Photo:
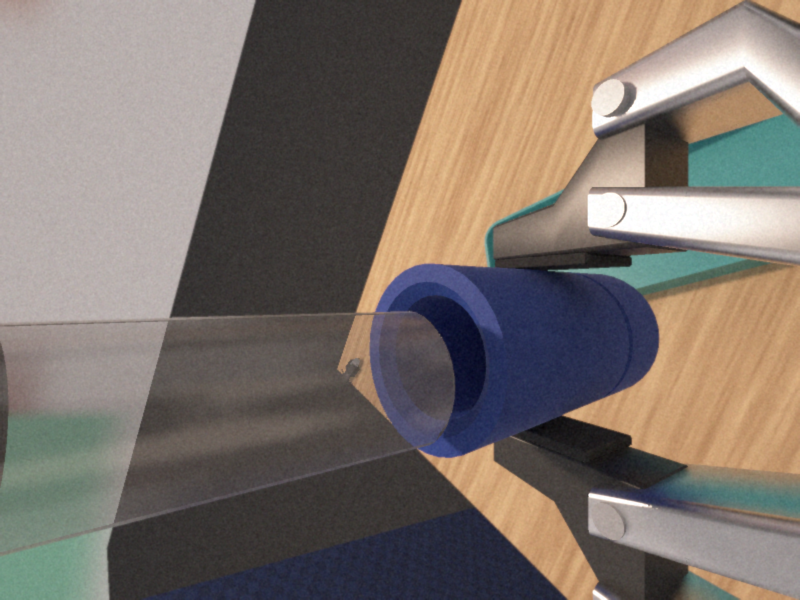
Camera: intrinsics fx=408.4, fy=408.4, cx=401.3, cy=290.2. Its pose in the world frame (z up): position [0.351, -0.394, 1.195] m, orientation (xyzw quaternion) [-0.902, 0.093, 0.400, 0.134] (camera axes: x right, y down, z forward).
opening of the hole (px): (426, 358)
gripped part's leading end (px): (415, 376)
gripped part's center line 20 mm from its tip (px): (263, 397)
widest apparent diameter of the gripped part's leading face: 121 px
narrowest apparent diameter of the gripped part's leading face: 68 px
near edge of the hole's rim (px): (475, 349)
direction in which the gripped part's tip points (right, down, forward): [0.83, 0.01, 0.56]
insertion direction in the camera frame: [0.75, 0.00, 0.66]
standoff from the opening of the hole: 4.9 mm
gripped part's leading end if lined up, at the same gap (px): (401, 362)
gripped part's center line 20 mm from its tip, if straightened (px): (272, 403)
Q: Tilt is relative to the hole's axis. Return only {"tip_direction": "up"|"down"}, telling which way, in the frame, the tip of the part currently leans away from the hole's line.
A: {"tip_direction": "down"}
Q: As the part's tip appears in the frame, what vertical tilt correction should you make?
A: Tip tilted up
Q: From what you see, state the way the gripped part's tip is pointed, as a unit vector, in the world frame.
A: [0.16, 0.12, -0.98]
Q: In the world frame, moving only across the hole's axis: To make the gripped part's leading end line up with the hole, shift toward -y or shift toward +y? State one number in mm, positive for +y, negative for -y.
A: 2.2
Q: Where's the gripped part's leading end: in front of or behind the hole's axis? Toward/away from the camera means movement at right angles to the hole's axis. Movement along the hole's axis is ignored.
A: in front
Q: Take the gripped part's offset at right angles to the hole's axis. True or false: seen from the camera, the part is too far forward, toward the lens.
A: True
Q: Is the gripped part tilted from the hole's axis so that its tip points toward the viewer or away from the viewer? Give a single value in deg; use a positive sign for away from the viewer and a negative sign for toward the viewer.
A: -7
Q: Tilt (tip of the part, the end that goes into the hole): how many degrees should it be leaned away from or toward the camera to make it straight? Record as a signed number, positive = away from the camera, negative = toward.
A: 7°
